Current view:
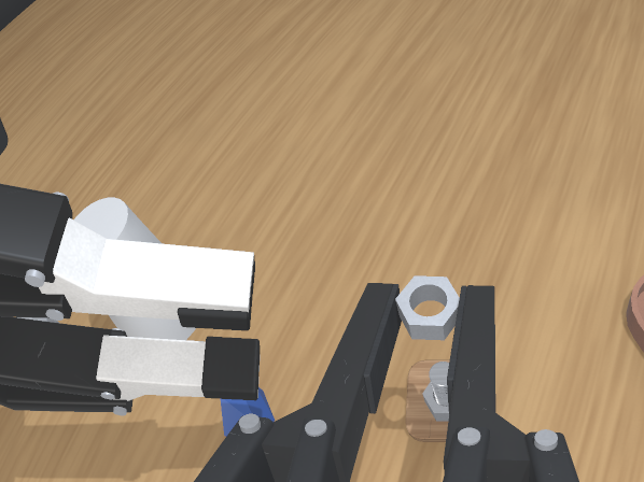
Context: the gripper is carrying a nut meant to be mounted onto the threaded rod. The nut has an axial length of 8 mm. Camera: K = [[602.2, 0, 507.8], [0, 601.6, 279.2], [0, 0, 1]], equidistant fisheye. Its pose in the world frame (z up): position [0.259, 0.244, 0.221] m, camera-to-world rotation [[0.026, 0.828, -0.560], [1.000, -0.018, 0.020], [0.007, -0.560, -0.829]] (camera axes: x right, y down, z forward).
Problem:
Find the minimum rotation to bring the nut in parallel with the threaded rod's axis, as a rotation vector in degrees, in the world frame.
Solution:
[2, 0, 0]
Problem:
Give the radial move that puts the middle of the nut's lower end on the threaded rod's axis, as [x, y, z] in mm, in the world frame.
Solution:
[-1.2, -0.1, 0.0]
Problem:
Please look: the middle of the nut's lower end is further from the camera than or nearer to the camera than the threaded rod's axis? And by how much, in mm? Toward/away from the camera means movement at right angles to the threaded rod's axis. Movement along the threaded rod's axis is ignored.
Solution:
1 mm nearer
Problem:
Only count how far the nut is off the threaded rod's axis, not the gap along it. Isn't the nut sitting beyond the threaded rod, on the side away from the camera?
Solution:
No
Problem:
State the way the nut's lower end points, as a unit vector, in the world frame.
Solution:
[0.00, -0.04, -1.00]
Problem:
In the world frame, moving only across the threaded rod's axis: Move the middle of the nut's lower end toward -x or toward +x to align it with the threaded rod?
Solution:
-x
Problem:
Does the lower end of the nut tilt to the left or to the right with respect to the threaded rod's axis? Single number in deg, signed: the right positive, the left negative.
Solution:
-2
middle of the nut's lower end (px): (430, 315)
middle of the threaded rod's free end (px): (442, 373)
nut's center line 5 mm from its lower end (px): (429, 306)
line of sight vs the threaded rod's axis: 26°
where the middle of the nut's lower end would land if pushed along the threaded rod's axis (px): (442, 376)
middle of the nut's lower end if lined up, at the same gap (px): (430, 312)
